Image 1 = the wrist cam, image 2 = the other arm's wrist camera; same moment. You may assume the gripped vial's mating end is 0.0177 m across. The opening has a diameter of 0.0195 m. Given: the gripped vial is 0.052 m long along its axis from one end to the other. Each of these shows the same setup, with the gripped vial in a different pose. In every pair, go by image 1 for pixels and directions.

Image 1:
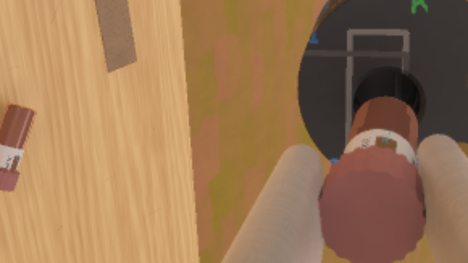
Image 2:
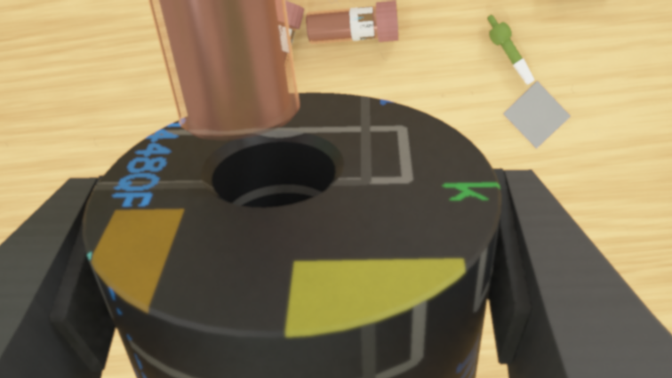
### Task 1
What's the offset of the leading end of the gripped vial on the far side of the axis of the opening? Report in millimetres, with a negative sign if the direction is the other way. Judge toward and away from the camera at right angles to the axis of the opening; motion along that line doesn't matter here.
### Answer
+3.7
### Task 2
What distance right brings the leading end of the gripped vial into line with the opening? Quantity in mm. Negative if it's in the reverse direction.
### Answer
+1.5
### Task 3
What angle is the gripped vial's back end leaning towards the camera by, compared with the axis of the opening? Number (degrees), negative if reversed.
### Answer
-2.2
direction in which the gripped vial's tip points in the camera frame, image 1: [0.12, -0.35, 0.93]

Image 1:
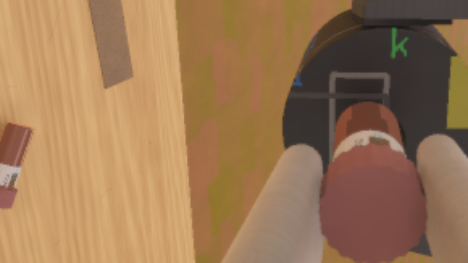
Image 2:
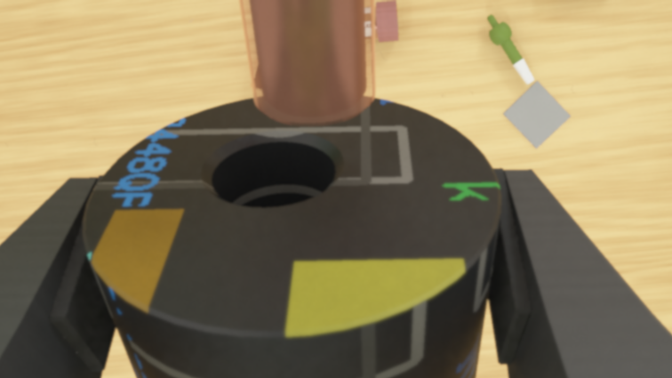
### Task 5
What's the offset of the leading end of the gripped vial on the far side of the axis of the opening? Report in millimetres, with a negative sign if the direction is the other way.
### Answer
-7.4
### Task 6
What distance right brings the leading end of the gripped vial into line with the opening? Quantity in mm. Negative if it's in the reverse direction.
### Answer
+0.3
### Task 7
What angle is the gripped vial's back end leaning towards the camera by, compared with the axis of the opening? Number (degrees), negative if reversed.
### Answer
-0.5
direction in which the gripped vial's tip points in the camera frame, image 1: [0.01, -0.30, 0.95]
